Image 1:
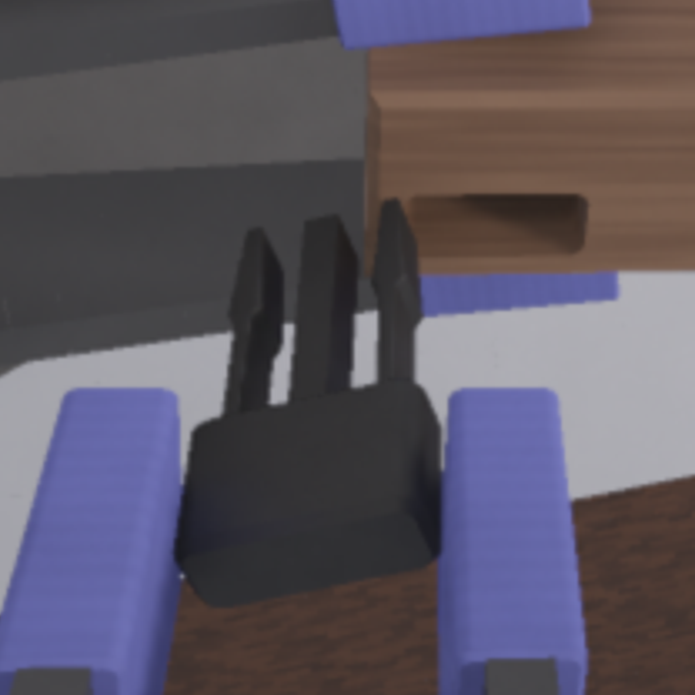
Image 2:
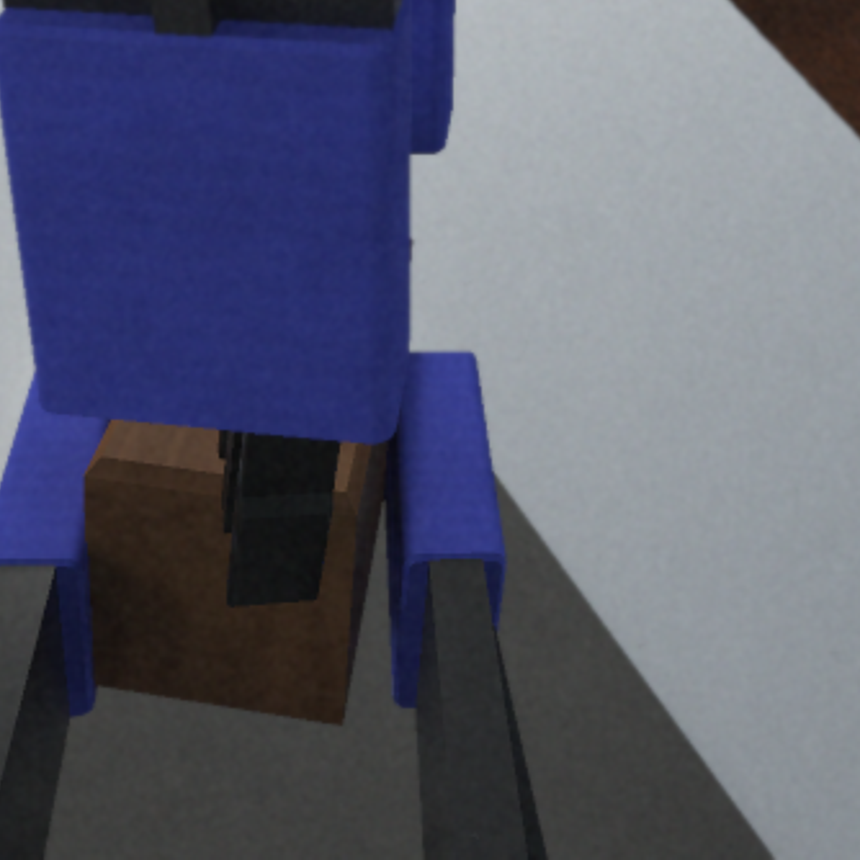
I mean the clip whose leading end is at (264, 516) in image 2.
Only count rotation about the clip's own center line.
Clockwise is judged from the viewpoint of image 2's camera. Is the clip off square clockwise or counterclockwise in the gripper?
counterclockwise
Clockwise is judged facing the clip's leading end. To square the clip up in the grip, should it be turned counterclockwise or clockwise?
counterclockwise
